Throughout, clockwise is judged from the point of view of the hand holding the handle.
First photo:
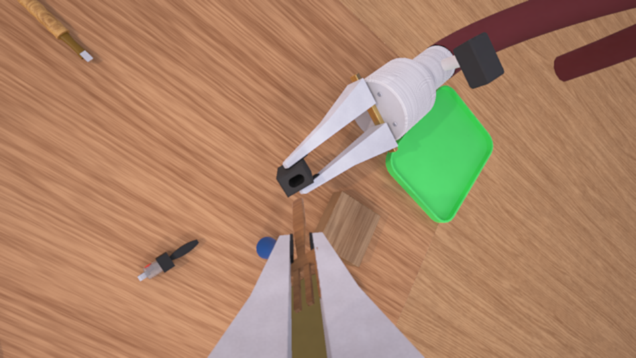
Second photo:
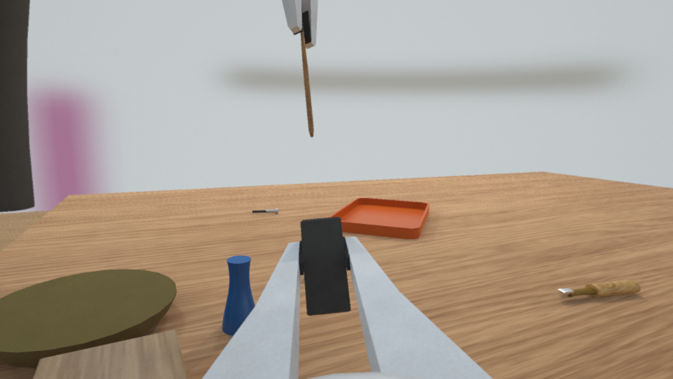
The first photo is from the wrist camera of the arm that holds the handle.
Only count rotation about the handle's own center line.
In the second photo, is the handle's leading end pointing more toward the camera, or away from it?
toward
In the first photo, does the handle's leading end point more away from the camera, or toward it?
away
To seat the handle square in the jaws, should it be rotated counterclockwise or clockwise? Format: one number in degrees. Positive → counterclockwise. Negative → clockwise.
-27
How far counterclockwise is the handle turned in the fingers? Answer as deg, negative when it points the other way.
27
